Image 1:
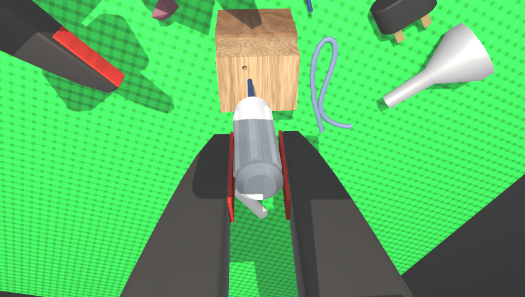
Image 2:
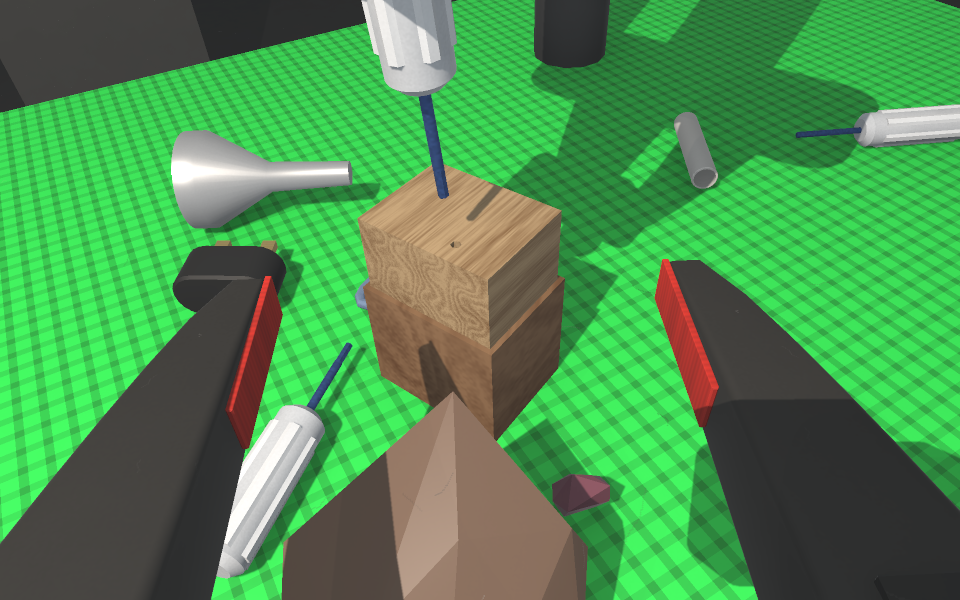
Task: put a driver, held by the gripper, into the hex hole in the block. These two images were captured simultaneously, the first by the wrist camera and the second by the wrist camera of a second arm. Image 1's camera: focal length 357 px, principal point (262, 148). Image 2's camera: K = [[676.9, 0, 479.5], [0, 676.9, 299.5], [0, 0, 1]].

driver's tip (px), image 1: (249, 80)
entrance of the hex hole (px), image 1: (244, 68)
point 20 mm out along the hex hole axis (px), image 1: (245, 84)
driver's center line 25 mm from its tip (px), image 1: (251, 99)
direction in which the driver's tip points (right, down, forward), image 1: [-0.07, -0.57, 0.82]
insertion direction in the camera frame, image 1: [-0.05, -0.65, 0.76]
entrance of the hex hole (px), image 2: (455, 244)
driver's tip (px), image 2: (443, 196)
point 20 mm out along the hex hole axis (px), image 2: (451, 190)
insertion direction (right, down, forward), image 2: [0.03, 0.72, 0.69]
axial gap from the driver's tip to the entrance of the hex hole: 17.4 mm
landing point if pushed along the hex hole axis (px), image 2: (447, 242)
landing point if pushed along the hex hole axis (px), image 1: (249, 67)
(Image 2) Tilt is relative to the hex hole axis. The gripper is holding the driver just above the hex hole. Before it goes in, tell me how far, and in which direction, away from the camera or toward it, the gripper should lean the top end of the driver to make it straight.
3 degrees, away from the camera
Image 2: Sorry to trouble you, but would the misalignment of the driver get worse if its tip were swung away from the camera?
Yes
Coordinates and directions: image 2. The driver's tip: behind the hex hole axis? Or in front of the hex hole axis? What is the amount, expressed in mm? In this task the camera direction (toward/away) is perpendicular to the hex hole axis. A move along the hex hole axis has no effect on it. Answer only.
1.4 mm behind
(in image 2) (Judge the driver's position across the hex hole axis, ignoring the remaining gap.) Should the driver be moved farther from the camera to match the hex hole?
No
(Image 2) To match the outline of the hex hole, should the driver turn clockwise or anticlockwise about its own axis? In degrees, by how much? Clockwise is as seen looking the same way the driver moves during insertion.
Can't tell exactly from this view: somewhere between 30 degrees clockwise and 5 degrees anticlockwise. I'd look again from closer, or from another side.
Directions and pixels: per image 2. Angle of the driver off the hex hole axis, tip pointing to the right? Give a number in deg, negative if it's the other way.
5
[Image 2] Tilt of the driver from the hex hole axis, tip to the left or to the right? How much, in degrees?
5 degrees right
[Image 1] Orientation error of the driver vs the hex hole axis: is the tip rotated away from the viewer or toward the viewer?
away
